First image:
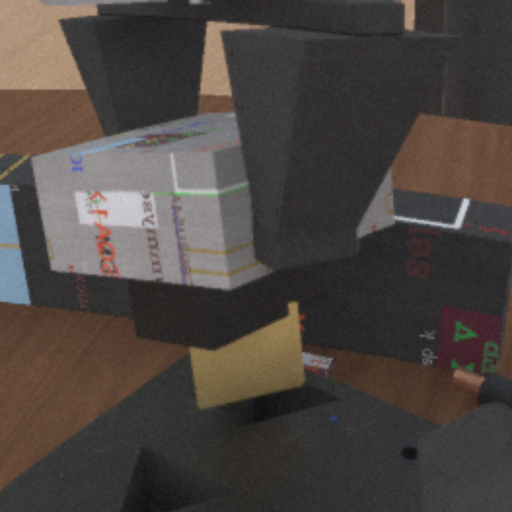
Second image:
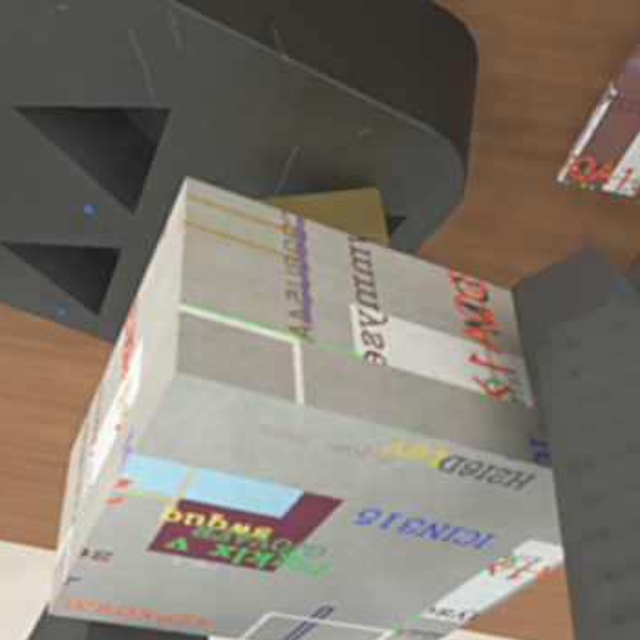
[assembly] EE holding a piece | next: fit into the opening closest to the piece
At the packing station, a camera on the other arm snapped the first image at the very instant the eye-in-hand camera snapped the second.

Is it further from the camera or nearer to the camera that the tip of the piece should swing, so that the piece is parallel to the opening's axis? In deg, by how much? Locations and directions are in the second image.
10° nearer

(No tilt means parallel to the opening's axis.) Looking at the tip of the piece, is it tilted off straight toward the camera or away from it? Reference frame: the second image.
Away

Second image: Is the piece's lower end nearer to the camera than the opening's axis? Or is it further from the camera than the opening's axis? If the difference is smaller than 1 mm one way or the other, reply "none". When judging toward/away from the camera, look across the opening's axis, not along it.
Nearer

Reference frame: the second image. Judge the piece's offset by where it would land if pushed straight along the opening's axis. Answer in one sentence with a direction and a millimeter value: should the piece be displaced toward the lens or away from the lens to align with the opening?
It should be displaced 7.0 mm away from the lens.

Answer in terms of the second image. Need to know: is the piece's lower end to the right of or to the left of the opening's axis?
Left

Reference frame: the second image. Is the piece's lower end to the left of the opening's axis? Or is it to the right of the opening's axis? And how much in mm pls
5.9 mm left

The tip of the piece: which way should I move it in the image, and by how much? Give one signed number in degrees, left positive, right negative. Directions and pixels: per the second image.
-11°

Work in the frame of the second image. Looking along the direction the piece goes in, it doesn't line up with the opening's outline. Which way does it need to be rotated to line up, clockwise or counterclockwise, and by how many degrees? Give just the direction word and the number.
counterclockwise 2
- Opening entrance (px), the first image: (278,395)
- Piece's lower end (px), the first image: (242,387)
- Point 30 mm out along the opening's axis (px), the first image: (276,291)
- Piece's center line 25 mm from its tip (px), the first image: (229,289)
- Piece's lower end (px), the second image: (300,231)
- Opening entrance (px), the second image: (330,244)
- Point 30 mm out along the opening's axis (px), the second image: (303,381)
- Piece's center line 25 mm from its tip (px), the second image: (308,337)
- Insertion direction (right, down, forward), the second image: [0.19, -0.87, 0.45]
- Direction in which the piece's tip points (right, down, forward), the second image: [-0.03, -0.81, 0.58]
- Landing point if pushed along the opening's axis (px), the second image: (304,211)
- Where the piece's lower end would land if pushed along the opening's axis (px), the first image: (243,402)
